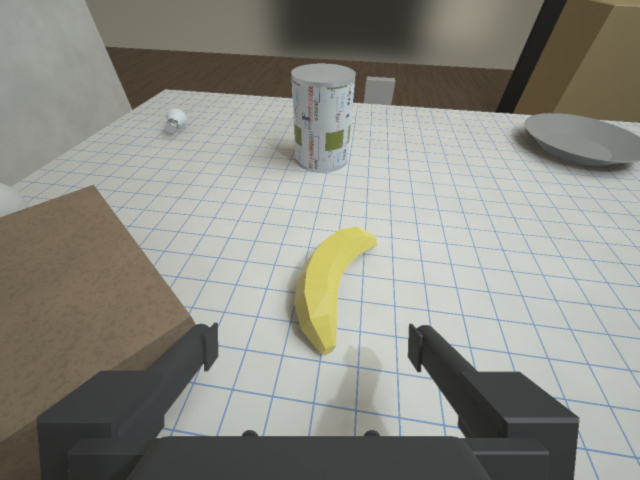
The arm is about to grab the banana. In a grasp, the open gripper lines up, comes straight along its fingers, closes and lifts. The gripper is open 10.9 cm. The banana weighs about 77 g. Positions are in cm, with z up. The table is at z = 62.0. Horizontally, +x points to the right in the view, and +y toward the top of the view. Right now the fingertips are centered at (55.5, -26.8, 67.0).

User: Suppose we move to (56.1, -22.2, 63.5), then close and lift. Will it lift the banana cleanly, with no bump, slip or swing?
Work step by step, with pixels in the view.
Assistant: Open fingertips: (250, 303) and (391, 304)
Their height above the table: 1.5 cm
Way in: clear.
The fingers overlap it by 2.0 cm from their tips.
Width at the pads: 3.2 cm
Once gripped, the pads press on it about 15° from head-on.
Weight: about 77 g
Center of mass: (330, 271)
The pads can hold that.
Answer: Yes.

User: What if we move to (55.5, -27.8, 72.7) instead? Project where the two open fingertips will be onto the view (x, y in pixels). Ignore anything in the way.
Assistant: (179, 297) and (445, 299)
